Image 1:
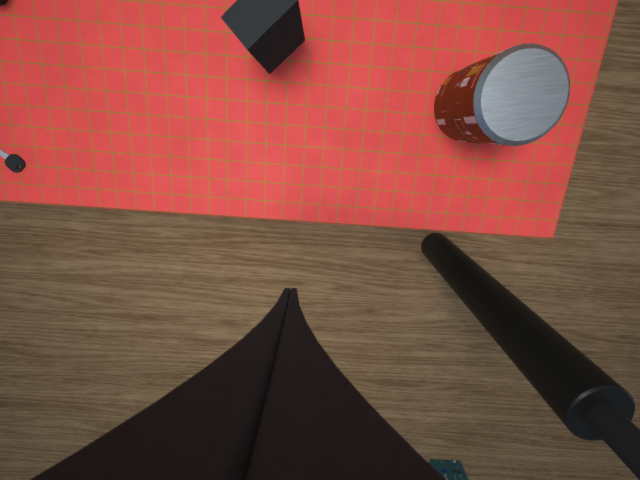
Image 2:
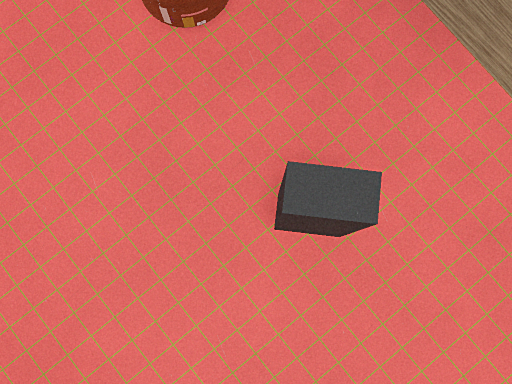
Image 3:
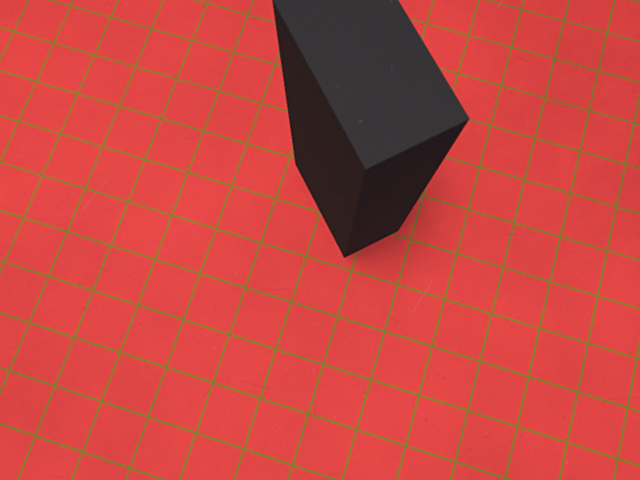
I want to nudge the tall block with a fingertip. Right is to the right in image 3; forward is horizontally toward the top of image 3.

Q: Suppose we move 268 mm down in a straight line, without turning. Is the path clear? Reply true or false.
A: true
